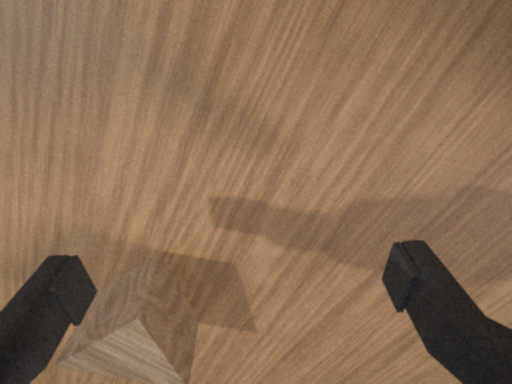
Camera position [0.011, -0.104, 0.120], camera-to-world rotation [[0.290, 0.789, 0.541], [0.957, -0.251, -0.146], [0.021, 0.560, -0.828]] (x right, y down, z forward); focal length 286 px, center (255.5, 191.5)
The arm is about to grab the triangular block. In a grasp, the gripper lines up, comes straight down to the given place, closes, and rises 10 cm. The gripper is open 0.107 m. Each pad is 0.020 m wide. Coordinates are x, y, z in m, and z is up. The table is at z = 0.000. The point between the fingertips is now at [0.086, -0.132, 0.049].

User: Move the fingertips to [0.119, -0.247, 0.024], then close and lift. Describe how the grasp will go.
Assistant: A finger hits the triangular block on the way in.
